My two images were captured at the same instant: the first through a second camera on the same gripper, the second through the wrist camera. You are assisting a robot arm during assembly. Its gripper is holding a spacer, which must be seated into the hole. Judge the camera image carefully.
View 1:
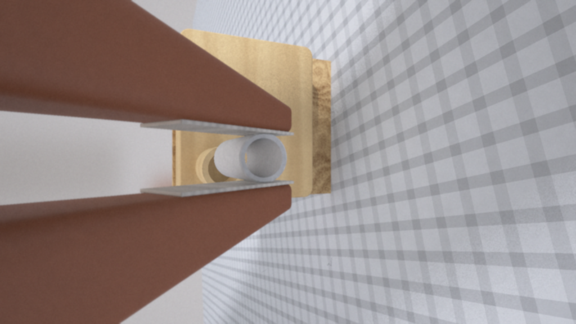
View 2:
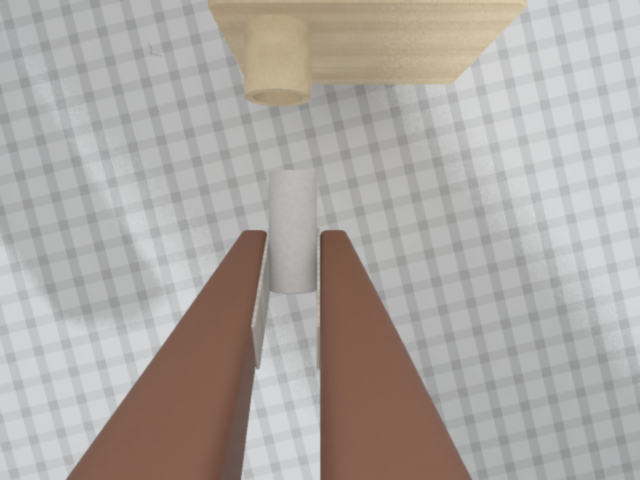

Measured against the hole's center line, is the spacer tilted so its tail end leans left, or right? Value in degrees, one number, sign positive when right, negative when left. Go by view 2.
0
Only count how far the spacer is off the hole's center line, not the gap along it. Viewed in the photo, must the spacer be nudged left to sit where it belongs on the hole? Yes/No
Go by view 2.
Yes
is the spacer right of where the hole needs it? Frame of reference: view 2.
yes
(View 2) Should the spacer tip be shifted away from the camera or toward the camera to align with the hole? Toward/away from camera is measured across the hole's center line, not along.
Away
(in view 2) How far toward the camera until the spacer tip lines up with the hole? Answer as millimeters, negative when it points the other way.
-2
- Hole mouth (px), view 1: x=224, y=168
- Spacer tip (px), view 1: x=232, y=158
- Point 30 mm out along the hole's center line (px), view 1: x=253, y=172
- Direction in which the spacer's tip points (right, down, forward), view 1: [-0.40, 0.01, 0.91]
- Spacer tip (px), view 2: x=292, y=172
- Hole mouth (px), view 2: x=277, y=98
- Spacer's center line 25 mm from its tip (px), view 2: x=293, y=289
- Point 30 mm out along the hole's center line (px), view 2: x=278, y=237
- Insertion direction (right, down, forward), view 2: [0.00, -1.00, -0.04]
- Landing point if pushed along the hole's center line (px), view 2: x=292, y=96
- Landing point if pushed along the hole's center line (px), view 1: x=220, y=158
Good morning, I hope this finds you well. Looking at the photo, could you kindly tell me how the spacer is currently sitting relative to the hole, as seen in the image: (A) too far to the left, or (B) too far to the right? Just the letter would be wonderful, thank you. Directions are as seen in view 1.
A
